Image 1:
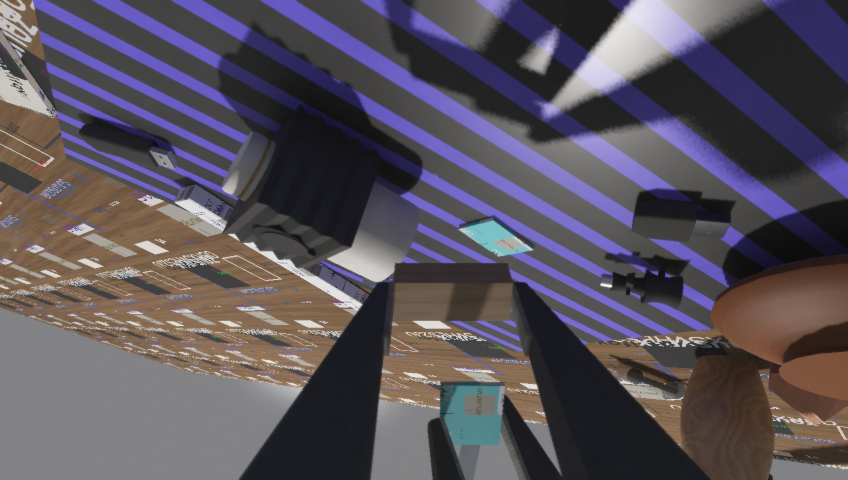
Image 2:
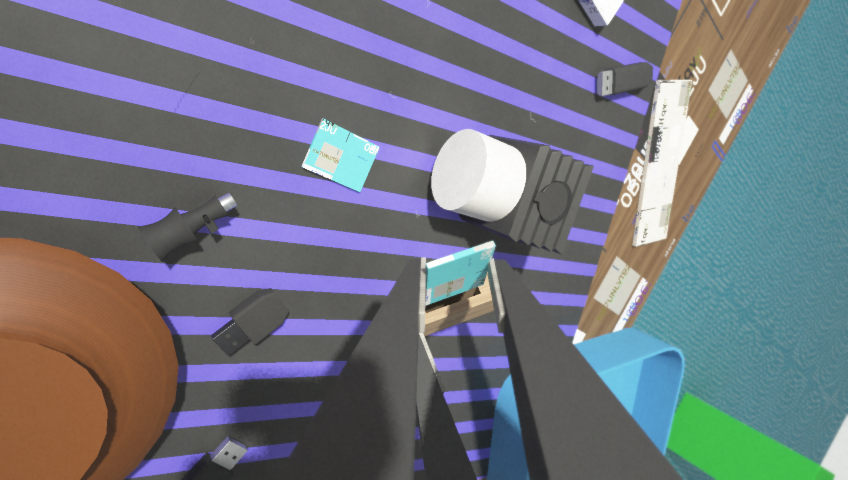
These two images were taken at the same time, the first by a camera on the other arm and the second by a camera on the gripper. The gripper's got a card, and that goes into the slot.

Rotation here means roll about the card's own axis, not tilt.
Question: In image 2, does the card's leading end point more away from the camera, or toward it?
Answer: away
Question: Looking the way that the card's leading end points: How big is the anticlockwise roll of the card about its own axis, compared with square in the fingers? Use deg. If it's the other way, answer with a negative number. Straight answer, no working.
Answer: 22
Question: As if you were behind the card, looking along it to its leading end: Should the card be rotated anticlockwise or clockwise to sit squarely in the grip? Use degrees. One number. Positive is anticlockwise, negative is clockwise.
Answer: -22
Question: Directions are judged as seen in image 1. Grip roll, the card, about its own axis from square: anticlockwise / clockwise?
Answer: clockwise
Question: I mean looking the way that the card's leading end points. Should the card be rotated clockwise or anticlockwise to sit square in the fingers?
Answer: clockwise
